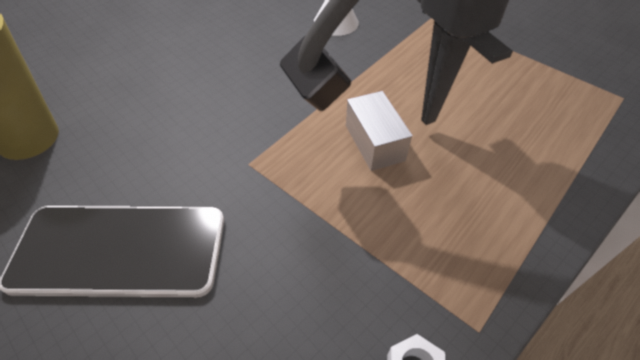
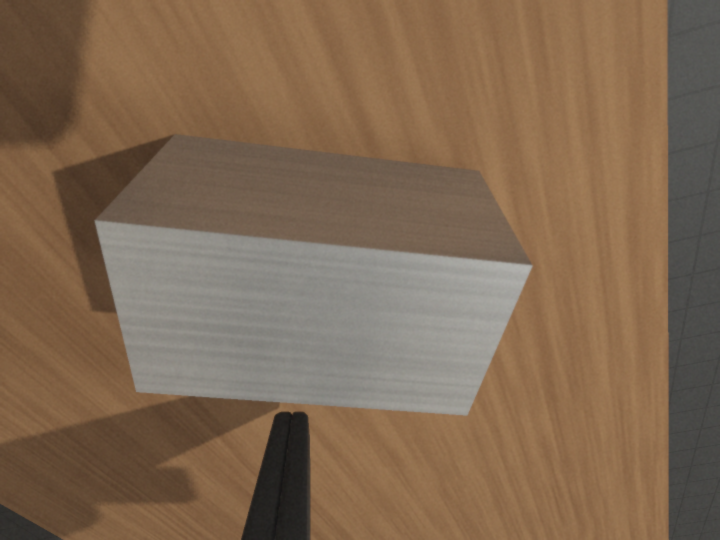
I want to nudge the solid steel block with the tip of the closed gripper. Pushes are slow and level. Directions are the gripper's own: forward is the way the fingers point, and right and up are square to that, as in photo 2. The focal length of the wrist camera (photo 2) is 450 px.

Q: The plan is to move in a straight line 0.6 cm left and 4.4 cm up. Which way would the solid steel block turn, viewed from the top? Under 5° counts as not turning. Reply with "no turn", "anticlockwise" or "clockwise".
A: clockwise

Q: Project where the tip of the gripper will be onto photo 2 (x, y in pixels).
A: (247, 284)

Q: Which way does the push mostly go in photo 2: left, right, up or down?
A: up

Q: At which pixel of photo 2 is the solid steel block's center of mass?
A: (319, 273)
